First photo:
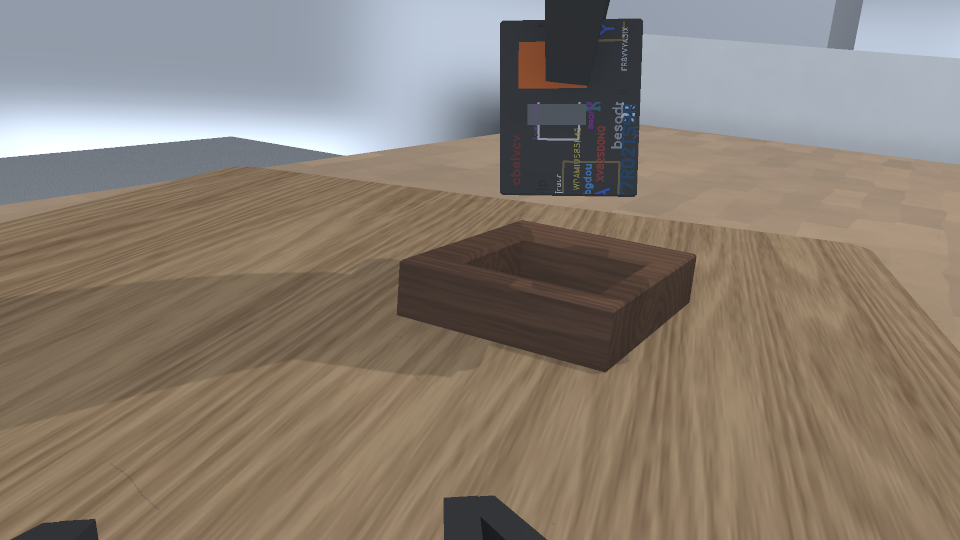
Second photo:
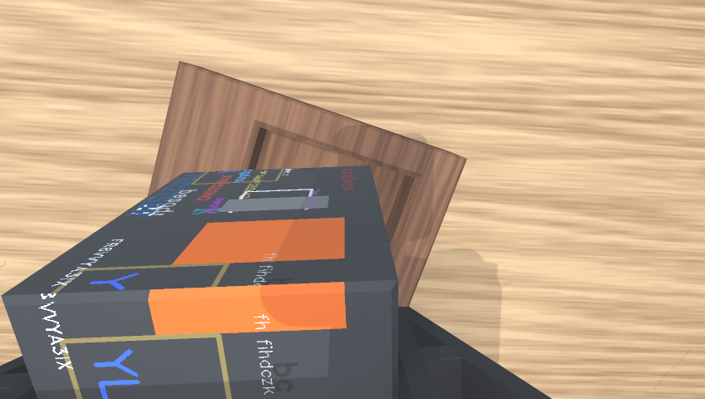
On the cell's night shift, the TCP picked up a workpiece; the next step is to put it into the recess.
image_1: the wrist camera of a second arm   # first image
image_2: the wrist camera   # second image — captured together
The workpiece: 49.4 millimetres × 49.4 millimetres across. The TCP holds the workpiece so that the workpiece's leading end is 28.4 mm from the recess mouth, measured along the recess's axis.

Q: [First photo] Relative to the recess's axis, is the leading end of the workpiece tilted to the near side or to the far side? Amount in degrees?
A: near side, 2 deg

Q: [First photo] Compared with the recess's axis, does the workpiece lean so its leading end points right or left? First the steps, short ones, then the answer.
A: Leading end at [570, 187]
30 mm back along its center line: [572, 109]
If it were straight, that would be at [579, 109]
The difference has a component of 7.2 px left
At about 2.63 px/mm, that's 7.2 / 2.63 = 2.7 mm
Its back end leans asin(2.7 / 30) = 5° that way, so its leading end points right
So: right

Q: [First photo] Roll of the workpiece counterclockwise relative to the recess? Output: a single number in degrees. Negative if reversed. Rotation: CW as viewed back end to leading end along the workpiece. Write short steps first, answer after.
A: Across its leading end, its midline runs from [510, 186] to [632, 188]
Matched to the recess, that would run from [516, 183] to [628, 191]
So it's rolled about 21° counterclockwise
So: 21

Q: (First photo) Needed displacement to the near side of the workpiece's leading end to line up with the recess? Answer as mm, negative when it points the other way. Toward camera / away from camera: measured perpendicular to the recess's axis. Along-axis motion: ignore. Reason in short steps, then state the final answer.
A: The first photo: leading end at [570, 187], recess at [555, 260]
The second photo: leading end at [285, 252], recess at [314, 229]
Let g be the gap along the axis, d the offset away from the first photo's camera, and s the offset to the right in the first photo
s ≈ 2.5 mm
In the first photo it looks 29.2 mm out along the axis: 0.97 g + 0.25 d = 29.2
In the second photo it looks -7.1 mm across the axis (right is positive): -0.97 d - 0.24 s = -7.1
Solving: g = 28.4 mm, d = 6.7 mm
So: 6.7
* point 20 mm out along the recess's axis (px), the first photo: [561, 211]
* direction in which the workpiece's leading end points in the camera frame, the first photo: [0.01, 0.97, 0.23]
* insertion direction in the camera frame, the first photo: [-0.08, 0.96, 0.27]
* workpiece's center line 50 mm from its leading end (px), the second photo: [244, 383]
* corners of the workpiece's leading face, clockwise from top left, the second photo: [188, 175], [366, 168], [370, 320], [214, 326]
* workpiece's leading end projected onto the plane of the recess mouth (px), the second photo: [294, 223]
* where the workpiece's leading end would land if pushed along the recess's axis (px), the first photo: [562, 257]
